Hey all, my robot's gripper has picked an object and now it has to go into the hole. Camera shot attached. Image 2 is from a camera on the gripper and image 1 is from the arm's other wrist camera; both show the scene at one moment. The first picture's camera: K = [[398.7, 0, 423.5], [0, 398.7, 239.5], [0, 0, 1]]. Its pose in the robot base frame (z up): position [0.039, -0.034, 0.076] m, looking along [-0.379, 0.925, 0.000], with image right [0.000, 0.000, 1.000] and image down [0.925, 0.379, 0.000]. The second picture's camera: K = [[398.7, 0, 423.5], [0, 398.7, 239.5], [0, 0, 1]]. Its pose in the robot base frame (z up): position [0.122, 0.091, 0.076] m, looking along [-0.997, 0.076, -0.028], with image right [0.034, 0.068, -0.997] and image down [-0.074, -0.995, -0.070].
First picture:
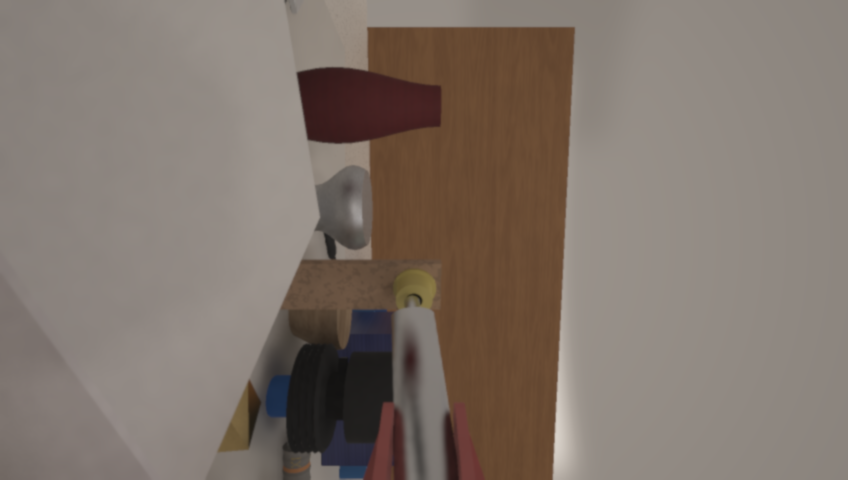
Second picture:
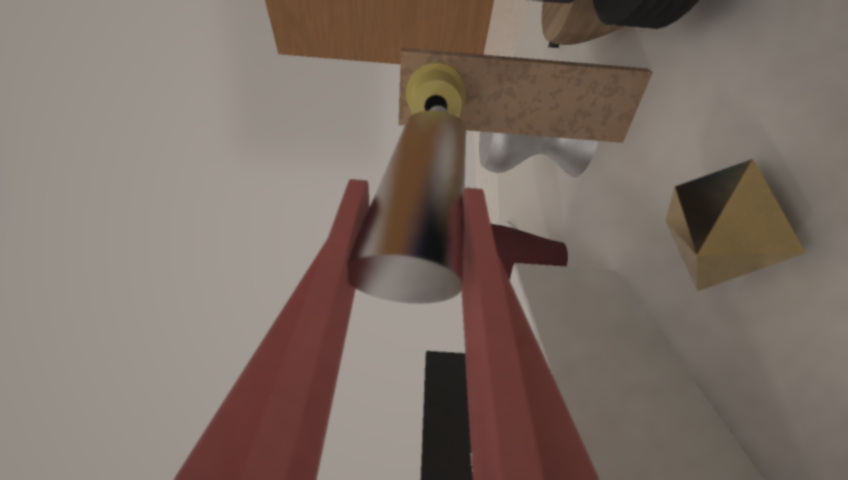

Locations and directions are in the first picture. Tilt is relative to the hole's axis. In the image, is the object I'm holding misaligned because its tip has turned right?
No
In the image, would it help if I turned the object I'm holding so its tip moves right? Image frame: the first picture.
Yes
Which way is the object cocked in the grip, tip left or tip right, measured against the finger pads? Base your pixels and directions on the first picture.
Left
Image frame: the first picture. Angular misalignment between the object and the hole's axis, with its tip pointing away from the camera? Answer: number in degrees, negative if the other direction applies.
-5
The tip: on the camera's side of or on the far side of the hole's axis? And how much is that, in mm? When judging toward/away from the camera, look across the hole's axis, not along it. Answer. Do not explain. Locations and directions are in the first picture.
Camera's side, 2 mm
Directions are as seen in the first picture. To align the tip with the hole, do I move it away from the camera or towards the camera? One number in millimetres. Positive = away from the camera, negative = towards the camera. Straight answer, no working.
2
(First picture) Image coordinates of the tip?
(411, 301)
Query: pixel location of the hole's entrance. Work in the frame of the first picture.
(414, 300)
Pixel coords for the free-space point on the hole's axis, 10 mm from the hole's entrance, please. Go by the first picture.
(413, 313)
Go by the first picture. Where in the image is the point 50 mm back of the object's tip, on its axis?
(419, 394)
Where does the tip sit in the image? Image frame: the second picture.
(438, 116)
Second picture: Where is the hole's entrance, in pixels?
(435, 106)
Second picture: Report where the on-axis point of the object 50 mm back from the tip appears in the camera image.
(423, 185)
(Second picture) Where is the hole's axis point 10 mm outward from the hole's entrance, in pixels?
(435, 118)
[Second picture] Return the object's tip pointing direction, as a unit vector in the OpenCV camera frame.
[0.10, -0.55, 0.83]
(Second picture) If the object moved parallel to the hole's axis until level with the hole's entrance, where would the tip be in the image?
(438, 112)
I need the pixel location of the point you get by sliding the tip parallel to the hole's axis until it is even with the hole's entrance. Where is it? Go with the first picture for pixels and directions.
(412, 297)
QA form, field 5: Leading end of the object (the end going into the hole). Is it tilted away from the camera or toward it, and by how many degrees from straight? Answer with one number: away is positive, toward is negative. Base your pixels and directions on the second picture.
6°
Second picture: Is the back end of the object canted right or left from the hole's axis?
Left
